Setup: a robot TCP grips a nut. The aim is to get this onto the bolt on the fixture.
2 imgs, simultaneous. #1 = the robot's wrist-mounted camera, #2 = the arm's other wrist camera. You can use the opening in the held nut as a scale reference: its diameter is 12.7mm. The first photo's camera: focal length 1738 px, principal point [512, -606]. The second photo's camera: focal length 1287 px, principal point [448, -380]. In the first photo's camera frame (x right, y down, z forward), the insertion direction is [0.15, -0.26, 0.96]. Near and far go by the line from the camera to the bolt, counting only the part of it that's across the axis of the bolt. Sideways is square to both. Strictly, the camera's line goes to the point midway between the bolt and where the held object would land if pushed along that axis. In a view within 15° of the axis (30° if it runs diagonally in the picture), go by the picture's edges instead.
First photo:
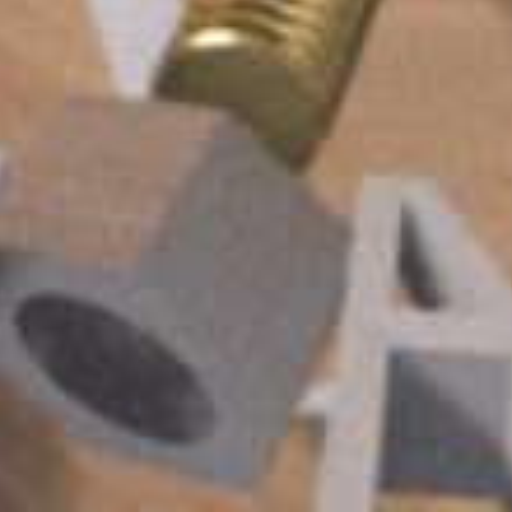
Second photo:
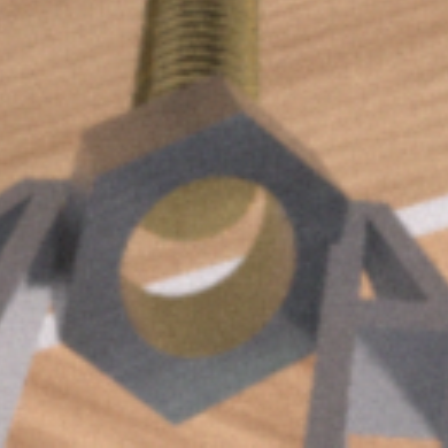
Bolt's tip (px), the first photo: [234, 118]
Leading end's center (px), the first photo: [207, 208]
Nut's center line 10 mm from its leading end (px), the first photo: [115, 366]
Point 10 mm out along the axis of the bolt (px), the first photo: [181, 233]
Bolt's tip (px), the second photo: [190, 187]
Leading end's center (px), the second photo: [186, 212]
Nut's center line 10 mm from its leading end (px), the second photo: [209, 265]
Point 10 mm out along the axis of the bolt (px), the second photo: [184, 275]
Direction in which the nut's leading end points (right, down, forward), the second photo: [-0.36, 0.04, 0.93]
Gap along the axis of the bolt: 6 mm
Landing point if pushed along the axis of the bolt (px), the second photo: [189, 166]
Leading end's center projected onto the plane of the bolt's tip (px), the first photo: [235, 146]
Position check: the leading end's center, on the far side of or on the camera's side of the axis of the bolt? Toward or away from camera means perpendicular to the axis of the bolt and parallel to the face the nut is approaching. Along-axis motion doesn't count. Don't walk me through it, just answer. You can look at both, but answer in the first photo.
Far side
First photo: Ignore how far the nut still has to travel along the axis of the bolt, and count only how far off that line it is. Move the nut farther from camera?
No
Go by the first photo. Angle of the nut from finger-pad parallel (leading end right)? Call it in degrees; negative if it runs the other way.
+20
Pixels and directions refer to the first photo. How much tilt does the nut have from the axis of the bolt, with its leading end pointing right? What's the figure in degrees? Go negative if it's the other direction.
+5
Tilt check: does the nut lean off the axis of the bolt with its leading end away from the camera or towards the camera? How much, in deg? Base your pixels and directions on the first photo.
Towards, 20°
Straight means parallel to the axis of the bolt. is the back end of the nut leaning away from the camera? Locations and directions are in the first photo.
yes
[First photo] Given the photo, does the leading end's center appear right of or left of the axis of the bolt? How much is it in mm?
Right, 1 mm
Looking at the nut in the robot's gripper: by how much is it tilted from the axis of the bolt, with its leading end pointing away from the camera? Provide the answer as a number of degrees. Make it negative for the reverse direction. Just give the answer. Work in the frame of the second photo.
+18
